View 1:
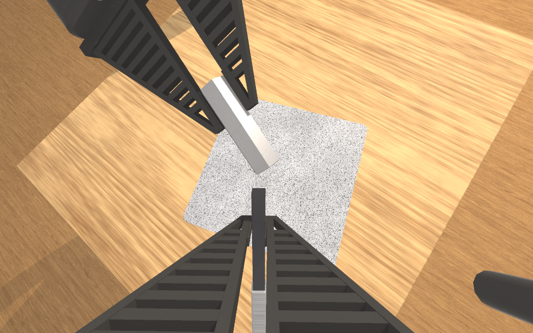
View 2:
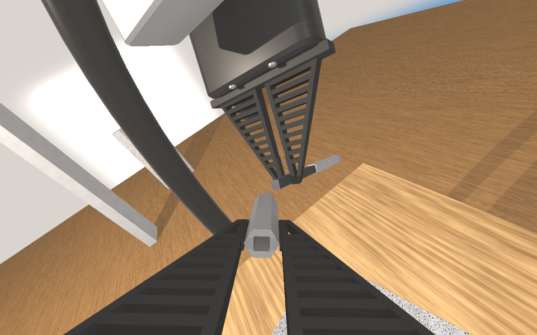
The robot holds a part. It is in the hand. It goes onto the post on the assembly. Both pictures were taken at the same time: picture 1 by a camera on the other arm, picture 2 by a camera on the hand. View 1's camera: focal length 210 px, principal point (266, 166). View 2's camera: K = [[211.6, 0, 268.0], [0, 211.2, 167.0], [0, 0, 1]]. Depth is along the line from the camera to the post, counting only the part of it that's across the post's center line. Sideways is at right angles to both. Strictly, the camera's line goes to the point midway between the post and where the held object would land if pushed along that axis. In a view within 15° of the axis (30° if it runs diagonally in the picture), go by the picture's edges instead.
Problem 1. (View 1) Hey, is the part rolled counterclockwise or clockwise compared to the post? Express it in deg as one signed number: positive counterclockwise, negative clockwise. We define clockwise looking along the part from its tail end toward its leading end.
-16
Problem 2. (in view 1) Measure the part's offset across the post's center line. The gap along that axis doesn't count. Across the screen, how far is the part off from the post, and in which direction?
4.2 mm to the right
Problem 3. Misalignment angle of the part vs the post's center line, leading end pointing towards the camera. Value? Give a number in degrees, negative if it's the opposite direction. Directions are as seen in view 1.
11
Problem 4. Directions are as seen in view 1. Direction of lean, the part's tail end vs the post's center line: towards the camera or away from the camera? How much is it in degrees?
Away, 11°
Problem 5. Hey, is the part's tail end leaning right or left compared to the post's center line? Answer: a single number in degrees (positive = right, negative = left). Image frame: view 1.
-33
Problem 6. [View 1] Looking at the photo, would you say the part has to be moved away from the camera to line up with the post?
No
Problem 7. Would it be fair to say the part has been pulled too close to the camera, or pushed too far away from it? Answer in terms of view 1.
pushed
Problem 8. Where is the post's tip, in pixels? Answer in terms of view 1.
(258, 190)
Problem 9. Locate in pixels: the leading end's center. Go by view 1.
(267, 167)
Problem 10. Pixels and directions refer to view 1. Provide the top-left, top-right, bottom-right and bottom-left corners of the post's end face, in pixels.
(252, 188), (265, 188), (265, 193), (251, 193)
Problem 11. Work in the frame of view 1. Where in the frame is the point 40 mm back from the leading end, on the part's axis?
(220, 96)
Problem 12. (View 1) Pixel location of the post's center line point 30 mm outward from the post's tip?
(258, 125)
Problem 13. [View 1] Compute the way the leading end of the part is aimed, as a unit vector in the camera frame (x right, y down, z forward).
[0.55, 0.83, 0.11]
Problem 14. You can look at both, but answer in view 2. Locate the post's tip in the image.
(275, 184)
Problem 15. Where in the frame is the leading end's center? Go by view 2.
(265, 202)
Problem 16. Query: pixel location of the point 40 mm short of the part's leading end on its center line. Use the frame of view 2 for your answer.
(262, 236)
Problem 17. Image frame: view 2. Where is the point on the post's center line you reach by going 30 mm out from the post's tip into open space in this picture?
(243, 198)
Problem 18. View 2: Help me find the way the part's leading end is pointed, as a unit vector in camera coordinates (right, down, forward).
[0.02, -0.20, 0.98]
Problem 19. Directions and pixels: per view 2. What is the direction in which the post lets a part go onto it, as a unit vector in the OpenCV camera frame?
[0.59, -0.17, 0.79]
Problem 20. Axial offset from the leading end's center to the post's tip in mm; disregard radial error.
8.7 mm
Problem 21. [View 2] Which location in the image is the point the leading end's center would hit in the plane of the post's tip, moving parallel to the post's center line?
(273, 198)
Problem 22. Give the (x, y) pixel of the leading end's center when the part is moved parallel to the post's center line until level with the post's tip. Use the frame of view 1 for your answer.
(267, 183)
